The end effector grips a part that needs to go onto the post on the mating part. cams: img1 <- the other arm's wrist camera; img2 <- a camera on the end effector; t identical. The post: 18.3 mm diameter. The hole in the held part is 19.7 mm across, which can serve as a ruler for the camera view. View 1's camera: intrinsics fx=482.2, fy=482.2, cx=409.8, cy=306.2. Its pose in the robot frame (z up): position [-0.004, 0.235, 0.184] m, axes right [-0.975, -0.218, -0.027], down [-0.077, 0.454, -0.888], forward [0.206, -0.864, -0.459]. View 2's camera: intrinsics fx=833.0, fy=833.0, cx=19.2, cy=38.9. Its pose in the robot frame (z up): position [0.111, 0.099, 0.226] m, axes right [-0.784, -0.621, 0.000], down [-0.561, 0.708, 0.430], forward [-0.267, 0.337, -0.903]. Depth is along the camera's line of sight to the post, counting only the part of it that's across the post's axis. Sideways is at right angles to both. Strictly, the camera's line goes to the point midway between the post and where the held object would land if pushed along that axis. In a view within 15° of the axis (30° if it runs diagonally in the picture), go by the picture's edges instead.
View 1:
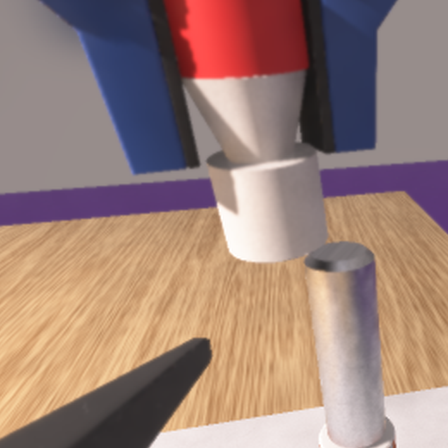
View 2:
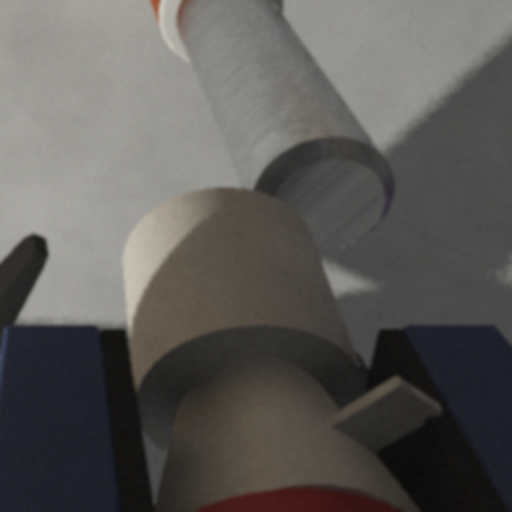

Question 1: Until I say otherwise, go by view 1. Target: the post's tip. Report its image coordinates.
[338, 250]
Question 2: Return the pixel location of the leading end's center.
[279, 241]
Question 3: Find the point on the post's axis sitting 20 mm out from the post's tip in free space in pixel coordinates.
[330, 171]
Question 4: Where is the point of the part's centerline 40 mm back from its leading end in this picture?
[241, 48]
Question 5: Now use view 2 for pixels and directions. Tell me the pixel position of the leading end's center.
[217, 258]
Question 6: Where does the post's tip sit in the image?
[327, 206]
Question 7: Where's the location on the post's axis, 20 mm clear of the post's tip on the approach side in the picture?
[391, 323]
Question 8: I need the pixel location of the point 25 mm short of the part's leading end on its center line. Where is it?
[259, 449]
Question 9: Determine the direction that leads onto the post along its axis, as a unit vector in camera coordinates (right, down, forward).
[0.00, -0.43, 0.90]
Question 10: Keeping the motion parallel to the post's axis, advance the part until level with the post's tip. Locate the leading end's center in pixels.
[206, 225]
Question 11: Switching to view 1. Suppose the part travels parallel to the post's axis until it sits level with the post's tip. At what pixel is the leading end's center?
[283, 265]
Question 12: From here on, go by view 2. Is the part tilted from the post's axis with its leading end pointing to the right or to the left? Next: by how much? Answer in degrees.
Right, 4°
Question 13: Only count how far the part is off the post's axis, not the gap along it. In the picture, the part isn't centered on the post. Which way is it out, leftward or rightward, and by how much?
Leftward, 14.8 mm
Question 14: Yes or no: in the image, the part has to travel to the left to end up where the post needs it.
No
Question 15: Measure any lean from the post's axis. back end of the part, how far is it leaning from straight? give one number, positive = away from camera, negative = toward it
+3°
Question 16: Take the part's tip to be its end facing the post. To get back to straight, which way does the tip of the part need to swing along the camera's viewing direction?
Away from the camera
